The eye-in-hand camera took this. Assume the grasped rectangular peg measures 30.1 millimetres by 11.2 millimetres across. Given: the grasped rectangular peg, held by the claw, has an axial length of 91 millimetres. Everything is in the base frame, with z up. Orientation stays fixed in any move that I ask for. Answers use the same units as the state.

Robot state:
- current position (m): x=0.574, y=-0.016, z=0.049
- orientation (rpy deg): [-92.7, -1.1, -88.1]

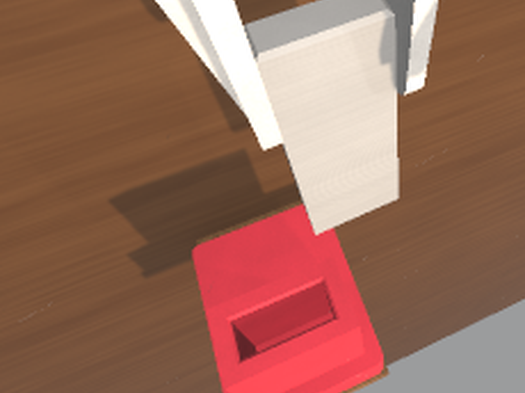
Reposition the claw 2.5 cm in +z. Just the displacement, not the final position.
x=0.000, y=0.000, z=0.025
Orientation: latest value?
[-92.7, -1.1, -88.1]
